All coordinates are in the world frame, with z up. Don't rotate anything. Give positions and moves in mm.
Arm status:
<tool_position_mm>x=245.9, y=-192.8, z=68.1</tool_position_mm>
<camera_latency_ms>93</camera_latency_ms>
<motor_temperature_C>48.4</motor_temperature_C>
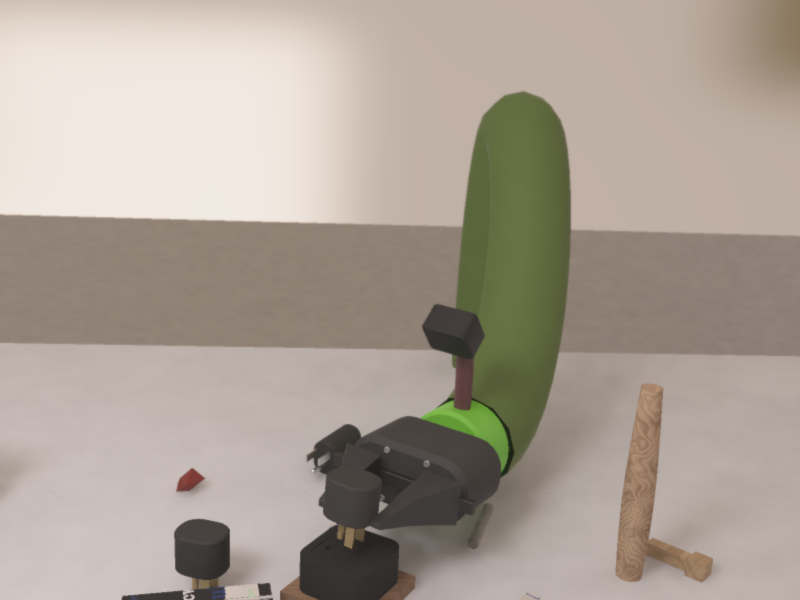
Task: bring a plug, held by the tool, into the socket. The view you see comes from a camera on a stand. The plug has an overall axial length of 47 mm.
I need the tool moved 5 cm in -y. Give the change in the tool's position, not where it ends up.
x=0.0, y=-50.0, z=0.0
